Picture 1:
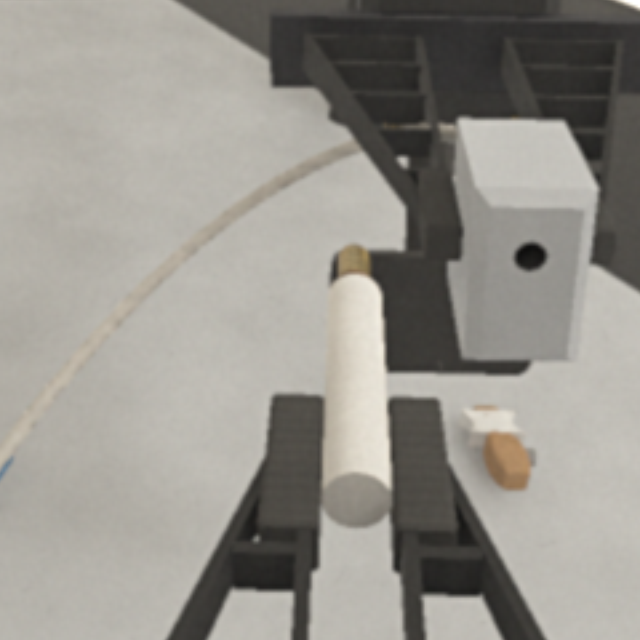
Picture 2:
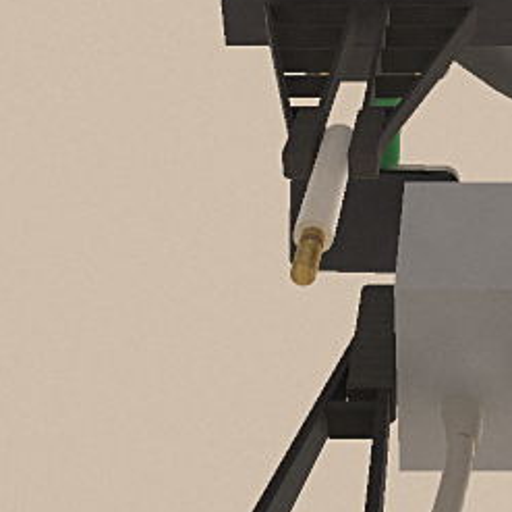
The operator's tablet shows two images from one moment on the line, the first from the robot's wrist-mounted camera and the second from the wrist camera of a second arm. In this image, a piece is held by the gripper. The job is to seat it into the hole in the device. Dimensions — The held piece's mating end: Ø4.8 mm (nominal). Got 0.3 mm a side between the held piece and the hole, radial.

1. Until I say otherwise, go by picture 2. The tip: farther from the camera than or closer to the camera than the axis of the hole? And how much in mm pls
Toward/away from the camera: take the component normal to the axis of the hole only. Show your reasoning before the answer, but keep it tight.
Tip at [302, 275], hole at [460, 280]
Gap along the axis ≈ 2.1 mm
Pushed straight in, it lands at [300, 282]
Its miss has a component of 20.0 px farther from the camera
Scale that way ≈ 4.67 px/mm
Offset = 20.0 / 4.67 = 4.3 mm
Answer: 4.3 mm farther
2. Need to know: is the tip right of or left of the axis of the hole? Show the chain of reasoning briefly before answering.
Tip at [302, 275], hole at [460, 280]
Gap along the axis ≈ 2.1 mm
Pushed straight in, it lands at [300, 282]
Its miss has a component of 157.8 px left
Scale that way ≈ 5.6 px/mm
Offset = 157.8 / 5.6 = 28.2 mm
Answer: left
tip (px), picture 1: [353, 256]
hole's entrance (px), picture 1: [530, 256]
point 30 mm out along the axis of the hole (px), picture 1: [565, 364]
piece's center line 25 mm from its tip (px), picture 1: [354, 344]
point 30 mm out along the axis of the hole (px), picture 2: [458, 195]
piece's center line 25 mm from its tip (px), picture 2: [322, 204]
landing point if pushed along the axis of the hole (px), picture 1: [353, 250]
